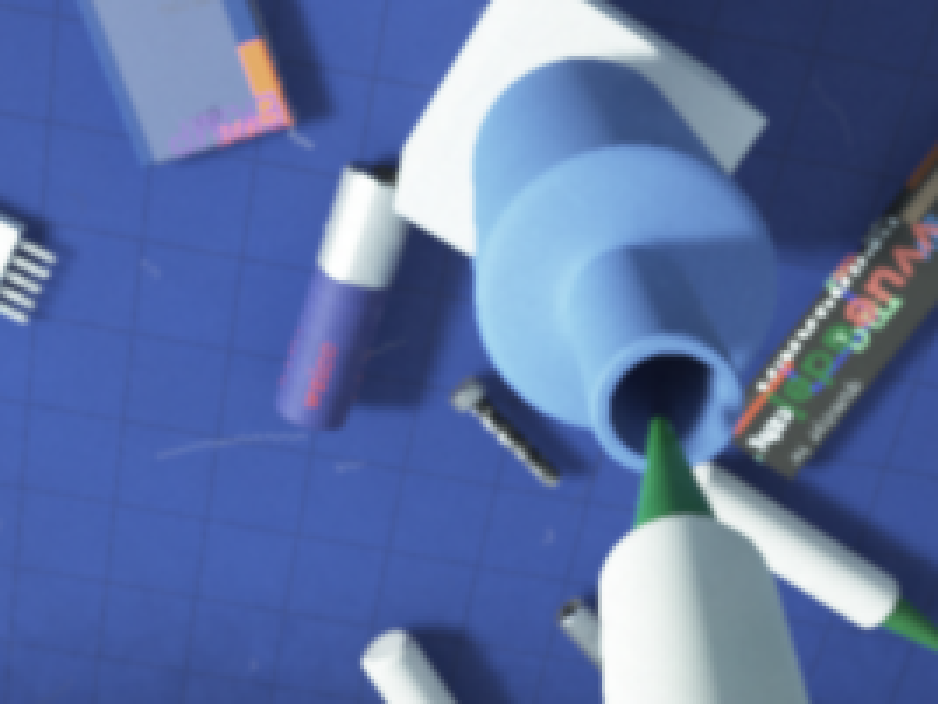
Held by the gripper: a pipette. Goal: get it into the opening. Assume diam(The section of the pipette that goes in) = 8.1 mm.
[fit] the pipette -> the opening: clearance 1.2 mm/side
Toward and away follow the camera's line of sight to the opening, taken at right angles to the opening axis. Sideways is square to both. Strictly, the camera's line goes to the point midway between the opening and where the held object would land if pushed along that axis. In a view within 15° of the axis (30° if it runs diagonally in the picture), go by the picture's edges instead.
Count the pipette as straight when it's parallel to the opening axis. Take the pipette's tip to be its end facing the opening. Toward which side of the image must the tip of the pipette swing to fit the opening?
Left
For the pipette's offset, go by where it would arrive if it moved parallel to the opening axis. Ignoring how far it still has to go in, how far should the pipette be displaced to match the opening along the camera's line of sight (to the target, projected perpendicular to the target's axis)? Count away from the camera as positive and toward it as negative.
-1 mm
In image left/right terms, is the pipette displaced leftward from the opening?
Yes
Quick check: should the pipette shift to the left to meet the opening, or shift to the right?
It should shift to the right.
